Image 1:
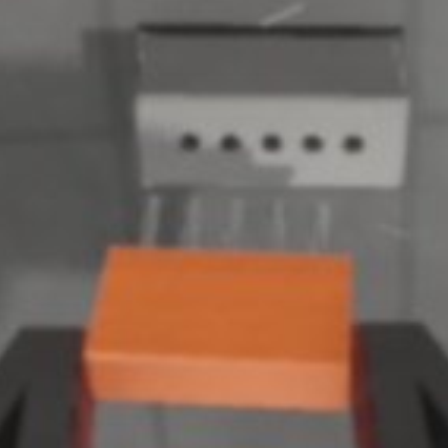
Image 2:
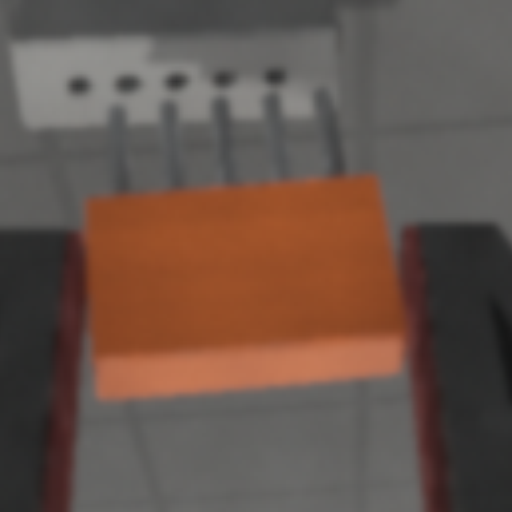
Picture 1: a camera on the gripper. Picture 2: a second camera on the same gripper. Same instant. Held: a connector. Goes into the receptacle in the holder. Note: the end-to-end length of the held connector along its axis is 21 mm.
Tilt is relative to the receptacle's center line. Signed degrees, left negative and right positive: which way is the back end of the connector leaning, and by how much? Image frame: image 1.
-3°
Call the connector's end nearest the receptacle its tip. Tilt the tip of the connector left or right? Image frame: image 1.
Left
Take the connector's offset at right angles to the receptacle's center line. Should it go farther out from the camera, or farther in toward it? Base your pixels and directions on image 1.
Farther in toward the camera, 3.0 mm.
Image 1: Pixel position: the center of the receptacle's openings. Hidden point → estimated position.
(271, 144)
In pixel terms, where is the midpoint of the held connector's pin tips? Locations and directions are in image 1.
(236, 204)
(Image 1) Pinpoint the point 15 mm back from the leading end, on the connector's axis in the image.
(223, 324)
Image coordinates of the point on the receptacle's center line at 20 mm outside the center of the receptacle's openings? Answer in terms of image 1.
(272, 297)
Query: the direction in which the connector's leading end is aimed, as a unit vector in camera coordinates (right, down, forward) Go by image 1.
[0.07, -0.61, 0.79]
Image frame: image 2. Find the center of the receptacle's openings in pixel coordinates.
(177, 83)
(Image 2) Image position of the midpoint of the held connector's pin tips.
(219, 102)
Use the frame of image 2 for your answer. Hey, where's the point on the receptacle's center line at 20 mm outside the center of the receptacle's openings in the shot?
(185, 317)
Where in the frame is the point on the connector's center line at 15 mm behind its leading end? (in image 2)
(240, 284)
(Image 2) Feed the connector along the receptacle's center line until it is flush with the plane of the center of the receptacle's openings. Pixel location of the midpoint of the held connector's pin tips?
(216, 52)
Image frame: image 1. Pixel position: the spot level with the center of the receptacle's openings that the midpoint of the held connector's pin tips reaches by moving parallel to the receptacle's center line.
(237, 172)
